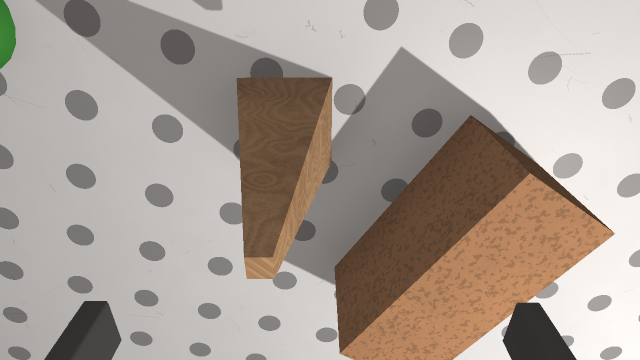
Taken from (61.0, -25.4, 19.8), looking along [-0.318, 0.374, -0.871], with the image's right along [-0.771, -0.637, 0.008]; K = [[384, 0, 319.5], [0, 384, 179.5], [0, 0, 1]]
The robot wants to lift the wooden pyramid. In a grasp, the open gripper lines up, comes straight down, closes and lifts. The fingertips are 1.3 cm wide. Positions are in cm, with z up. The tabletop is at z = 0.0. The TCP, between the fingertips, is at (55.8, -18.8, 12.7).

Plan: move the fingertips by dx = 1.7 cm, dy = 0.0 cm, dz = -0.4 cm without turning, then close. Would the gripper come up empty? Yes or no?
Yes
